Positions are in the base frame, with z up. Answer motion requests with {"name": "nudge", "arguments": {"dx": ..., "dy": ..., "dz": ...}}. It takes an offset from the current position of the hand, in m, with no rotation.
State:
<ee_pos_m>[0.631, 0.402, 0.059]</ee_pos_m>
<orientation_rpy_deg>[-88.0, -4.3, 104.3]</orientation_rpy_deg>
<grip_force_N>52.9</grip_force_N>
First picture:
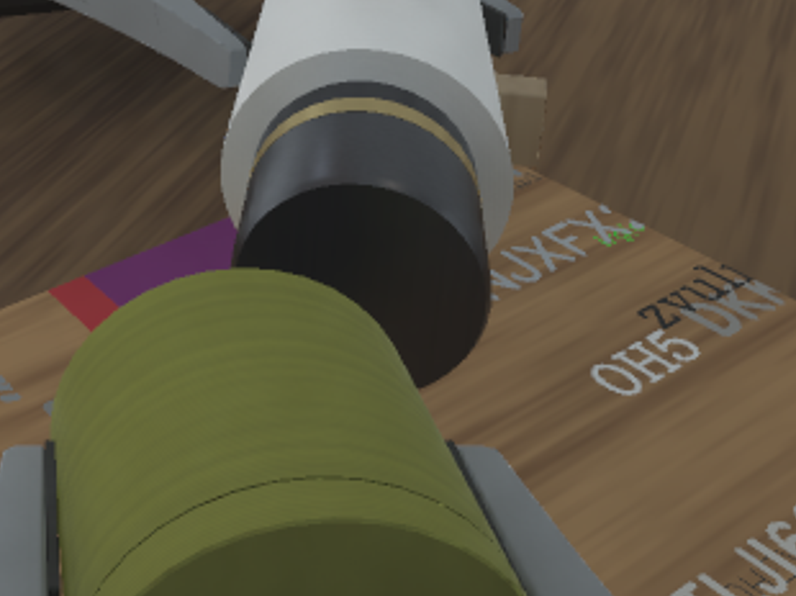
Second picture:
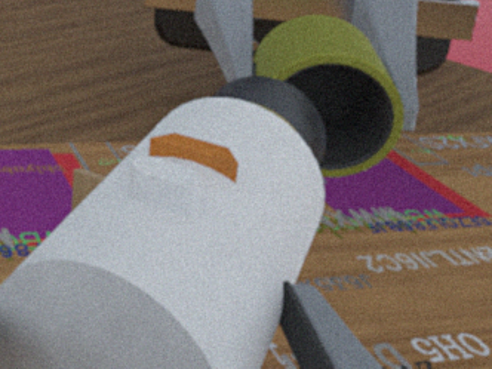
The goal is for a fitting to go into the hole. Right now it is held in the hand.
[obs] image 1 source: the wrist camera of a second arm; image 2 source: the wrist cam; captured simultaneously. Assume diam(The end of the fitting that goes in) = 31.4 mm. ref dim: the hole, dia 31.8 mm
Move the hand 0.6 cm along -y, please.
{"name": "nudge", "arguments": {"dx": 0.000, "dy": -0.006, "dz": 0.000}}
